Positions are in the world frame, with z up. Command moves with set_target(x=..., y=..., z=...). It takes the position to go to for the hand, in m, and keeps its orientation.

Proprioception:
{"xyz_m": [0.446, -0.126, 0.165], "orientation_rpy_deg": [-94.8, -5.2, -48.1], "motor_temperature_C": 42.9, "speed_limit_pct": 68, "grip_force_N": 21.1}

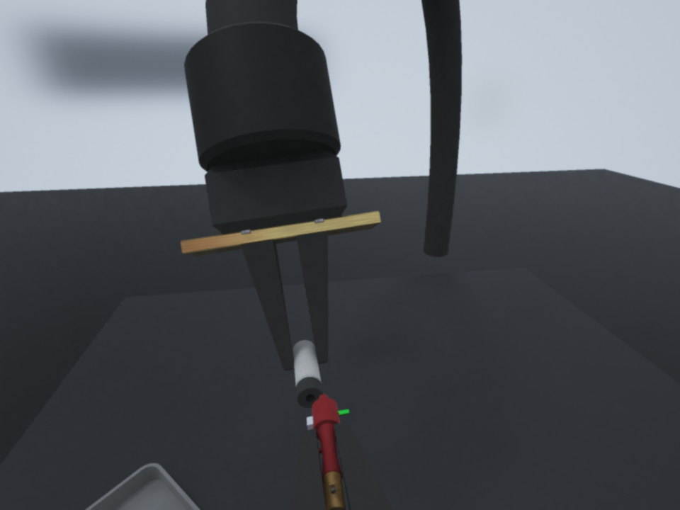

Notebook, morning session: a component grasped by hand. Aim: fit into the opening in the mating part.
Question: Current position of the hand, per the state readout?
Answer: [0.446, -0.126, 0.165]
